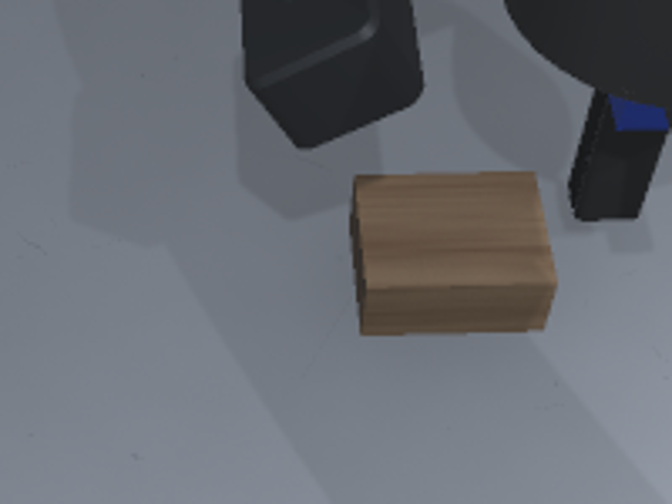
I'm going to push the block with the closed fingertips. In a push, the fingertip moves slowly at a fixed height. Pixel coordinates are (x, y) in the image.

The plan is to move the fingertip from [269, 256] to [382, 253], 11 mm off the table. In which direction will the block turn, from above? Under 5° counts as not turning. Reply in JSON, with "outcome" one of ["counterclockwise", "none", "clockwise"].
{"outcome": "none"}

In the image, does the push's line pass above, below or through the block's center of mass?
Through it
